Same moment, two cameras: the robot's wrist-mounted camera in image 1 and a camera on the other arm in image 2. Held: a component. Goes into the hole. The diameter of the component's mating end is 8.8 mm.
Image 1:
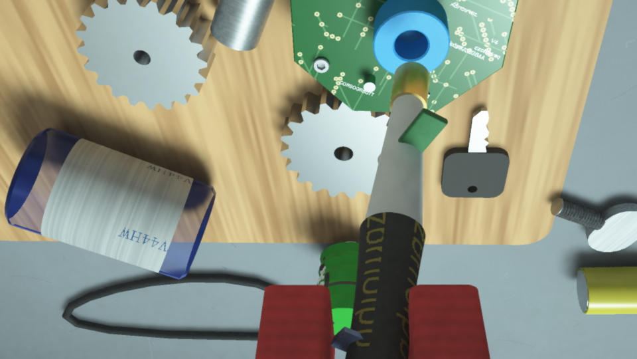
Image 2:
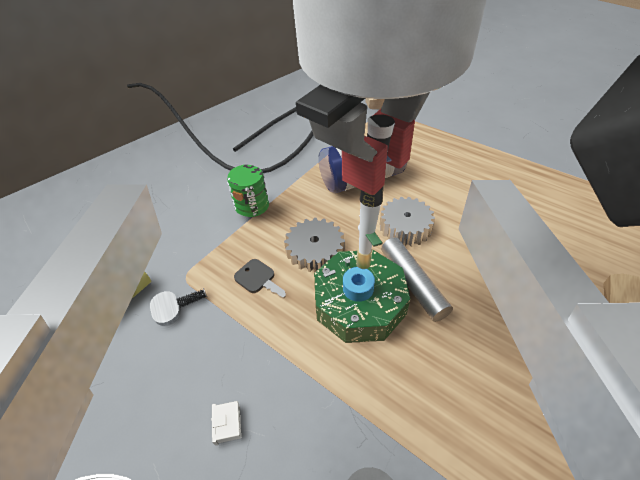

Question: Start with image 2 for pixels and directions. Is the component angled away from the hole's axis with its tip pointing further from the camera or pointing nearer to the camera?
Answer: nearer

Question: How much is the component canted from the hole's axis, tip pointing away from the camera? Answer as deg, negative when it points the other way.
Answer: -5

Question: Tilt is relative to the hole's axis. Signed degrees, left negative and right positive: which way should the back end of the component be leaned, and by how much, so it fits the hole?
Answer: -2°

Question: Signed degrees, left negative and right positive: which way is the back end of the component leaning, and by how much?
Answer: +2°

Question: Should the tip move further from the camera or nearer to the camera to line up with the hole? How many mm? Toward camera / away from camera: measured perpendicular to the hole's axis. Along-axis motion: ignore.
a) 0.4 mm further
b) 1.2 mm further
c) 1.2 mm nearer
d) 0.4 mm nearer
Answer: b
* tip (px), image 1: [411, 75]
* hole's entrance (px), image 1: [411, 46]
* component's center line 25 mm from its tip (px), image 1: [403, 141]
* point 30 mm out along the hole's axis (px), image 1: [413, 113]
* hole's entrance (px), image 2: [358, 279]
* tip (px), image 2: [363, 264]
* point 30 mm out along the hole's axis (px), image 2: [360, 250]
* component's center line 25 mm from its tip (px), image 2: [366, 235]
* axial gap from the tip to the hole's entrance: 17.8 mm
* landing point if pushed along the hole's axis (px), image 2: [362, 280]
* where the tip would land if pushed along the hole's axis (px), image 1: [410, 38]

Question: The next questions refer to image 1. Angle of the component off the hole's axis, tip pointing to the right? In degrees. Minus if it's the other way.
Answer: 5

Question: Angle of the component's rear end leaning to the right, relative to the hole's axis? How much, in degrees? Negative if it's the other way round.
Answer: -5
